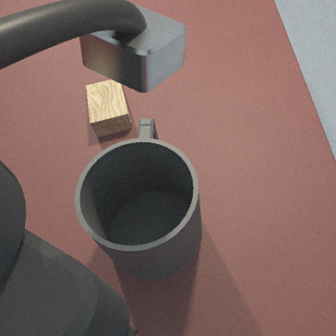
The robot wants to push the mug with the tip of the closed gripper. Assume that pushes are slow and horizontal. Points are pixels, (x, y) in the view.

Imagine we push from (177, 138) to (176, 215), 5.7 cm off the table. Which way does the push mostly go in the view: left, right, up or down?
down

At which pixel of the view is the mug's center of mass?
(149, 210)

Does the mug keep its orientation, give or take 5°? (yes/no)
no
